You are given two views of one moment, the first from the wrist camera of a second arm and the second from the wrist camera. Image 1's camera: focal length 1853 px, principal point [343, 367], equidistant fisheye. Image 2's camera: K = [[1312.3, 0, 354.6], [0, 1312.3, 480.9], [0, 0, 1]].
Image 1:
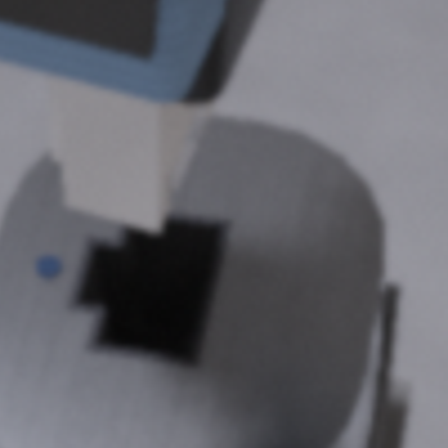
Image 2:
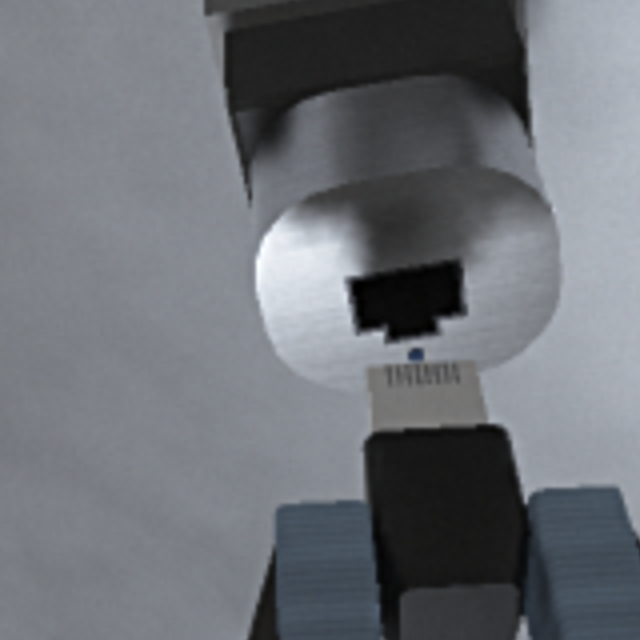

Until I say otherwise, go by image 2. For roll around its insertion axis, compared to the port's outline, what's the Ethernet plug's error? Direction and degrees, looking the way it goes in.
Clockwise 7°

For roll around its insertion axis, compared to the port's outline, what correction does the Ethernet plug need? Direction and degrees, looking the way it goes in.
Counterclockwise 7°

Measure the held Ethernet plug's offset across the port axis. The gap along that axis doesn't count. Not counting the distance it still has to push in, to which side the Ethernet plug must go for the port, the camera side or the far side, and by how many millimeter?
To the camera side, 1 mm.

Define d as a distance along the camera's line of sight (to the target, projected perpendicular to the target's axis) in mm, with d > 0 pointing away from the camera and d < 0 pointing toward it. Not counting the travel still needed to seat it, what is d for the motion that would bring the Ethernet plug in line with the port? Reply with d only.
-1

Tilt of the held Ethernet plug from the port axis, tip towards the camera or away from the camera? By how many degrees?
away, 3°

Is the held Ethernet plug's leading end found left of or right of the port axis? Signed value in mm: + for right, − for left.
0

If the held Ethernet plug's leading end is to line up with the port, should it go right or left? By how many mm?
0 mm
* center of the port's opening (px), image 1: [160, 284]
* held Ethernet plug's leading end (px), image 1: [141, 157]
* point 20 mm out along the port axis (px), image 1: [144, 114]
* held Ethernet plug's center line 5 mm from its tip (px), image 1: [140, 110]
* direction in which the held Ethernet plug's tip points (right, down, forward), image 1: [-0.08, 0.53, 0.84]
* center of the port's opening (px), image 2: [407, 297]
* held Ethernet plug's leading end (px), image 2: [420, 386]
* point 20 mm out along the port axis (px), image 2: [429, 413]
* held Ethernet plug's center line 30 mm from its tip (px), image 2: [452, 590]
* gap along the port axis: 15 mm
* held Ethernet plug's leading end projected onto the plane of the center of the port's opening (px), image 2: [404, 302]
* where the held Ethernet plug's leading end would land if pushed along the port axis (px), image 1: [153, 279]
